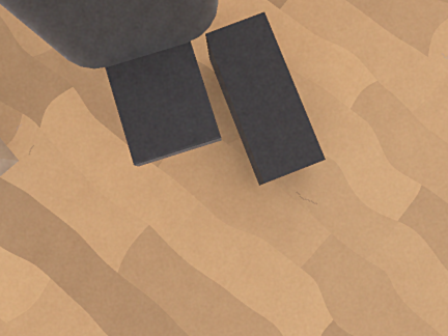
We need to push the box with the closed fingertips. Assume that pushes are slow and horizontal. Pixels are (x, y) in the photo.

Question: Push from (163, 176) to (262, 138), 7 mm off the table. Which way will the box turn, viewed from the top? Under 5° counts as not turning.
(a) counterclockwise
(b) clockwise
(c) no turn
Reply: a
